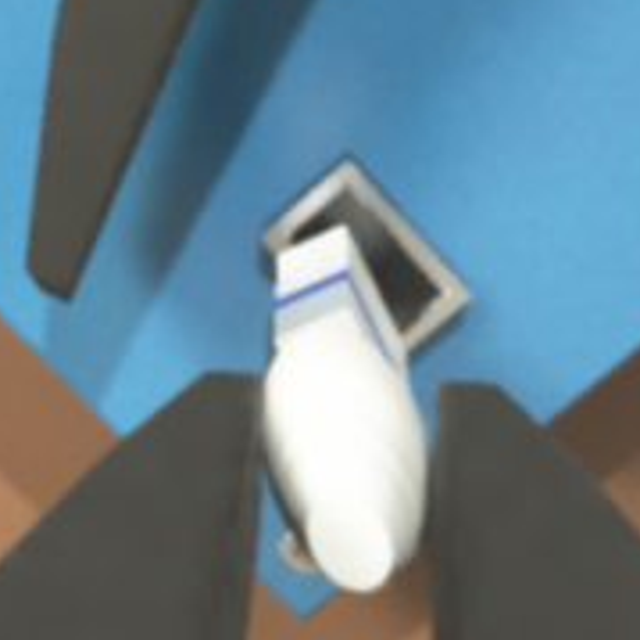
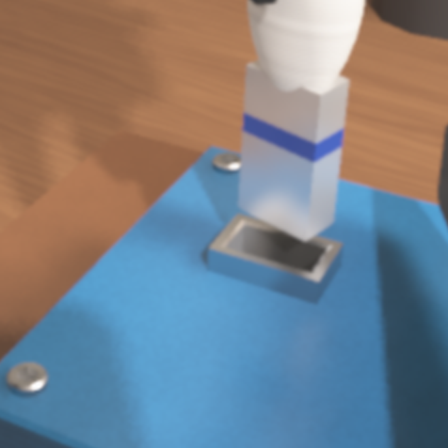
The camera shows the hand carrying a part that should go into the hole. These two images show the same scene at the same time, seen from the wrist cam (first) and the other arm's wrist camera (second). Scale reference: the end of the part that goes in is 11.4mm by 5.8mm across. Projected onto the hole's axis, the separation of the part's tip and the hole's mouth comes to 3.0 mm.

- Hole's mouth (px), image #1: (366, 267)
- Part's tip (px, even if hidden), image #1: (342, 300)
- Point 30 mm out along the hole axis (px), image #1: (374, 396)
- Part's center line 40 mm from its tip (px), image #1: (348, 496)
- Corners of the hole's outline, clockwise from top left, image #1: (287, 239), (346, 188), (444, 294), (385, 344)
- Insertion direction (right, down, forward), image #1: [0.04, -0.36, 0.93]
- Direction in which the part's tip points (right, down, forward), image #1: [0.04, -0.36, 0.93]
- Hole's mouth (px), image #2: (276, 245)
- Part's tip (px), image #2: (284, 216)
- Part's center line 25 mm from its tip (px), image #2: (299, 44)
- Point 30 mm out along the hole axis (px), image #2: (293, 36)
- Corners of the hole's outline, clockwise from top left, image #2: (243, 221), (327, 246), (311, 271), (224, 245)
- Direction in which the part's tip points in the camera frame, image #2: [-0.01, 0.88, 0.48]
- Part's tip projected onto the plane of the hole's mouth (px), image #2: (283, 235)
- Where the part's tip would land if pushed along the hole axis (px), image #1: (342, 289)
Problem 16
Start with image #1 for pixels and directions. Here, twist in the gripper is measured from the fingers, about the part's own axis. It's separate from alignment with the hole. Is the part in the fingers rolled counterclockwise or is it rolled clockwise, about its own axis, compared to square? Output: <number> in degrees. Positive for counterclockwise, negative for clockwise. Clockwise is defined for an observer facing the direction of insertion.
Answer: +27
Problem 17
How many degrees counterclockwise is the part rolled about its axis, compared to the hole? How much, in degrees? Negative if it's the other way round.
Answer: -17
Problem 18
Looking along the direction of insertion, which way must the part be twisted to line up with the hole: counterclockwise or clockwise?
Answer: counterclockwise
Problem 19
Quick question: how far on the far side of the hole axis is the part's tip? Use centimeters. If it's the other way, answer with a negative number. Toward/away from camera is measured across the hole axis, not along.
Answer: +0.18
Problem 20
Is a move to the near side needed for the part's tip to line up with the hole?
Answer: Yes
